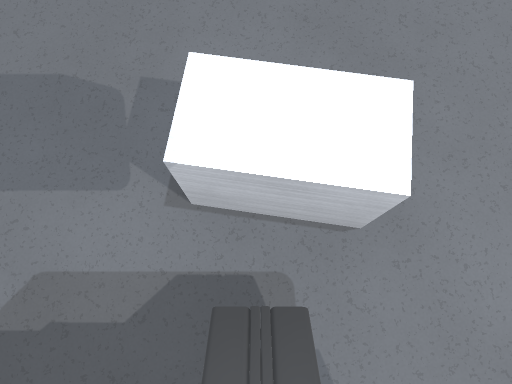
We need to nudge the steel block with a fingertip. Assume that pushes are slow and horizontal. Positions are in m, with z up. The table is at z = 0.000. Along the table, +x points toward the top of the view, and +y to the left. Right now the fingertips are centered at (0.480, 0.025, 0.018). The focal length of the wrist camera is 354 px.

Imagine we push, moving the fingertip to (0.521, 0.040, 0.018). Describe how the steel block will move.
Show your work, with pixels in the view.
The push goes from (259, 318) to (205, 157).
In the view, it goes mostly up.
The center of mass is at (285, 151).
The push's line passes left of the center of mass.
Pushing up, left of the center of mass, turns it clockwise.
Answer: It slides, and turns clockwise by about 25° (seen from above).
